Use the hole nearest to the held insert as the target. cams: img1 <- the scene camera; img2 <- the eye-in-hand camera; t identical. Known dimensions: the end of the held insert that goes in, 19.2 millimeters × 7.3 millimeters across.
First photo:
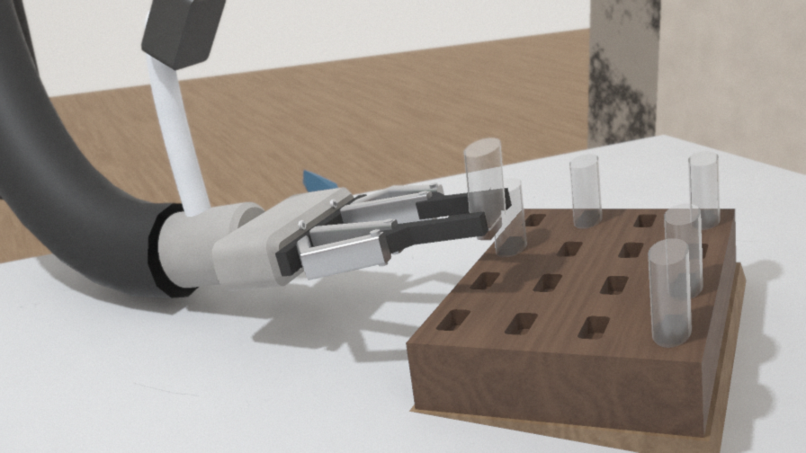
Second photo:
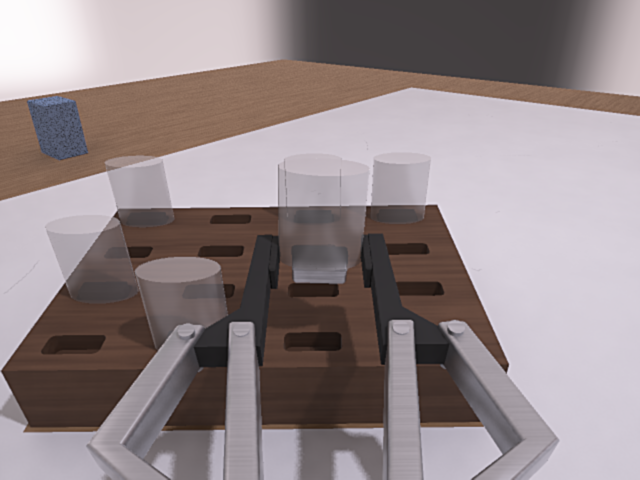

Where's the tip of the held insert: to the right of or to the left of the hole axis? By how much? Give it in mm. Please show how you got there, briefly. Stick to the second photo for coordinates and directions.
Leading end at [319, 277], hole at [312, 341]
Gap along the axis ≈ 25.7 mm
Pushed straight in, it lands at [319, 330]
Its miss has a component of 7.3 px right
Scale that way ≈ 2.61 px/mm
Offset = 7.3 / 2.61 = 2.8 mm
=> right, 2.8 mm

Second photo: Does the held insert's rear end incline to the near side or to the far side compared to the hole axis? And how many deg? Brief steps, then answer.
Leading end at [319, 277]
30 mm back along its center line: [322, 201]
If it were straight, that would be at [318, 203]
The difference has a component of 1.6 px to the far side
At about 1.45 px/mm, that's 1.6 / 1.45 = 1.1 mm
Its rear end leans asin(1.1 / 30) = 2° that way, so its leading end points to the near side
=> far side, 2 degrees

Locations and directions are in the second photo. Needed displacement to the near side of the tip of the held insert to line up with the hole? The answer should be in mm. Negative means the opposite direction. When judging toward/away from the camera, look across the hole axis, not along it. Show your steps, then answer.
The second photo: leading end at [319, 277], hole at [312, 341]
The first photo: leading end at [489, 232], hole at [485, 280]
Let g be the gap along the axis, d the offset away from the second photo's camera, and s the offset to the right in the second photo
s ≈ 2.8 mm
In the second photo it looks 22.4 mm out along the axis: 0.71 g + 0.7 d - 0.01 s = 22.4
In the first photo it looks 22.2 mm out along the axis: 0.93 g - 0.12 d - 0.35 s = 22.2
Solving: g = 25.7 mm, d = 6.0 mm
=> 6.0

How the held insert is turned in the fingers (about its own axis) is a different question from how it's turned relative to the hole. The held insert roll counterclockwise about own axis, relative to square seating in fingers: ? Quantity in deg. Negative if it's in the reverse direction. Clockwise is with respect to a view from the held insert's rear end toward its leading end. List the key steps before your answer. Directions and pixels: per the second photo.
Across its leading end, its midline runs from [293, 276] to [344, 278]
Square in the fingers, that would run from [293, 276] to [344, 278]
So it's rolled about 0°
=> 0

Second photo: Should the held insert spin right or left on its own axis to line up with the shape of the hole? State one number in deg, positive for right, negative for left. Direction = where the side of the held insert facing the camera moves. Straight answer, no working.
0
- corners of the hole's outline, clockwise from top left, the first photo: [482, 271], [501, 272], [488, 289], [468, 289]
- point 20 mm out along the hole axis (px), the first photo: [480, 242]
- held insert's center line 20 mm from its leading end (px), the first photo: [486, 192]
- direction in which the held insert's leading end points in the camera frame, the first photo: [0.11, 0.93, 0.36]
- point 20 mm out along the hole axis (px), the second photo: [311, 300]
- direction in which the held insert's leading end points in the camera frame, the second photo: [-0.04, 0.86, 0.50]
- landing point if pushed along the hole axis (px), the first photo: [495, 283]

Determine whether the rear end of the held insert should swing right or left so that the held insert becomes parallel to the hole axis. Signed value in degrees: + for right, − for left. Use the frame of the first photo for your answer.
-1
